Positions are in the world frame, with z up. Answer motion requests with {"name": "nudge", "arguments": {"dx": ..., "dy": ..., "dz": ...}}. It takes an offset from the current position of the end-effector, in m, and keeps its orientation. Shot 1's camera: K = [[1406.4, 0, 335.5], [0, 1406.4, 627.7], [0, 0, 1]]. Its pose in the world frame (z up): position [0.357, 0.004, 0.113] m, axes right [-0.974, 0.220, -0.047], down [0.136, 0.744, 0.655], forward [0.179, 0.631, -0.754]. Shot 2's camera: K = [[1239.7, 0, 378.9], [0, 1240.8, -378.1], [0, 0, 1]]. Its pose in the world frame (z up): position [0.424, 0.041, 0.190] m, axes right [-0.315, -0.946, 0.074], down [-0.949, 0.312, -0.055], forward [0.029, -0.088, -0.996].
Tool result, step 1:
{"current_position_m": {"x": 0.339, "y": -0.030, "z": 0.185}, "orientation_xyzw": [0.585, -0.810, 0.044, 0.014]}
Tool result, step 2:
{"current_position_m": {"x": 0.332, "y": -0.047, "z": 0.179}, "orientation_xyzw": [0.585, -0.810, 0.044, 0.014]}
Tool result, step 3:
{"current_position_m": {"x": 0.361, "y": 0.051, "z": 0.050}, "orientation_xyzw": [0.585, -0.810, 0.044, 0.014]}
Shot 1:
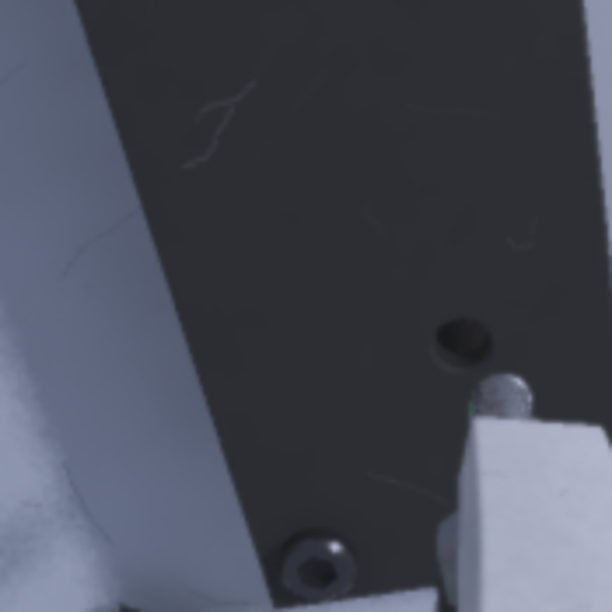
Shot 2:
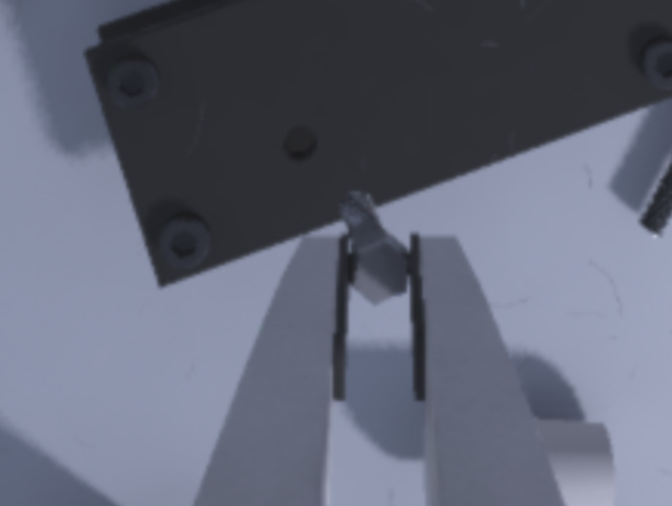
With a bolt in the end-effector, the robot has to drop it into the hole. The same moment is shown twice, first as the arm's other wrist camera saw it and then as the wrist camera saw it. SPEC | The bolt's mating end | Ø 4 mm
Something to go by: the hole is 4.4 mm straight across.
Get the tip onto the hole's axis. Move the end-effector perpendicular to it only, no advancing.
{"name": "nudge", "arguments": {"dx": 0.003, "dy": 0.006, "dz": 0.000}}
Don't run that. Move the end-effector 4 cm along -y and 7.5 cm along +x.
{"name": "nudge", "arguments": {"dx": 0.075, "dy": -0.040, "dz": 0.000}}
